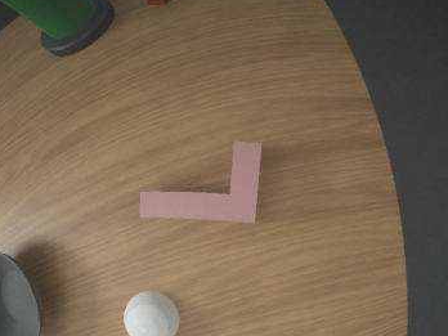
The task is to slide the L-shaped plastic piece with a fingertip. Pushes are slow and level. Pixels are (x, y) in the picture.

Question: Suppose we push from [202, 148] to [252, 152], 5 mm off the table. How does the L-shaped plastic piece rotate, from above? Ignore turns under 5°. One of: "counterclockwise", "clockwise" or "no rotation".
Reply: clockwise
